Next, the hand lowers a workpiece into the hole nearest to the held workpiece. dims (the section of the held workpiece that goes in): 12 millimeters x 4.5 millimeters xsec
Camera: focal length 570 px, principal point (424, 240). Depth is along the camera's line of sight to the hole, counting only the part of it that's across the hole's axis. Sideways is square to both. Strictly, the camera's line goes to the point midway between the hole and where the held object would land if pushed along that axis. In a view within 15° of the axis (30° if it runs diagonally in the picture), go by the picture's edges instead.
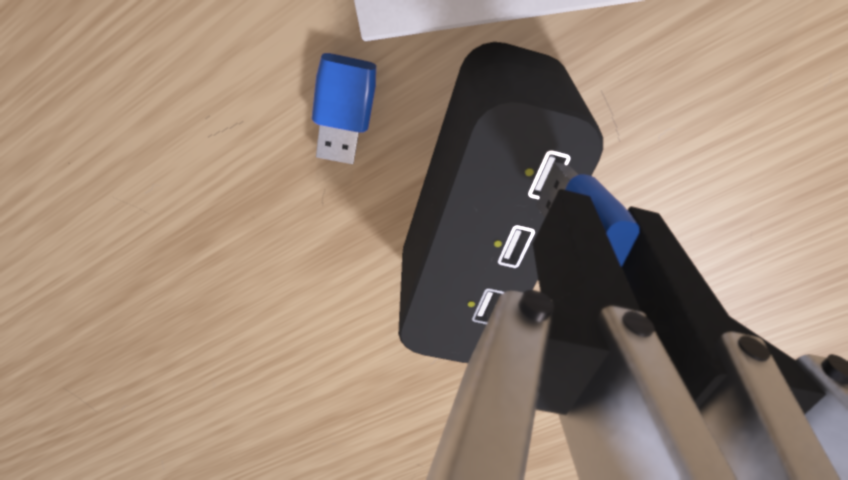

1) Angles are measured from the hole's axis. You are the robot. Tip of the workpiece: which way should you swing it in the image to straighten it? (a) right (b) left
a
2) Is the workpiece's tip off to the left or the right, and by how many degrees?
The left, 11°
